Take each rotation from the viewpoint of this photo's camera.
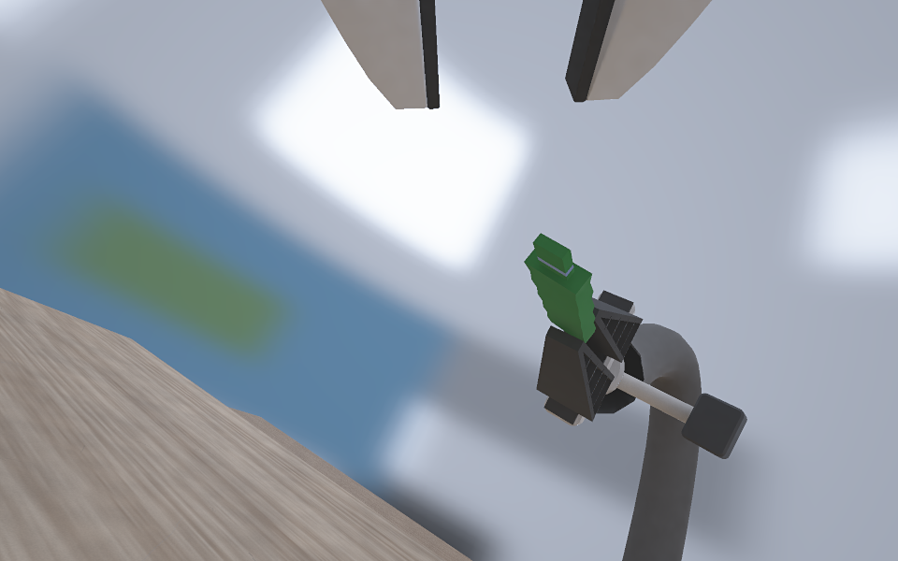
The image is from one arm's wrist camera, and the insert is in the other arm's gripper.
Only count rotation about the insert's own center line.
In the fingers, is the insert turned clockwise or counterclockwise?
clockwise
